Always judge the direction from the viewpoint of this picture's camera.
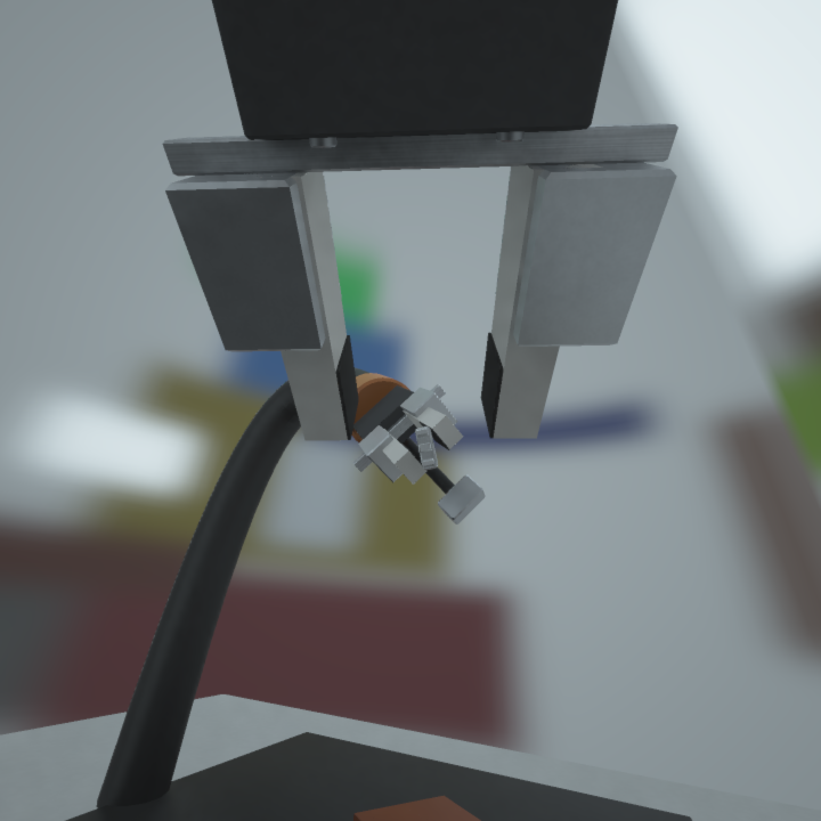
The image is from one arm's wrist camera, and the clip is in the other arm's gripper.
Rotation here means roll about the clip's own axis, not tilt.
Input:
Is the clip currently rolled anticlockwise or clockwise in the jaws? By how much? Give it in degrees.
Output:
32 deg clockwise
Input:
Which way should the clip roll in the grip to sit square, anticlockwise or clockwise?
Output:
anticlockwise
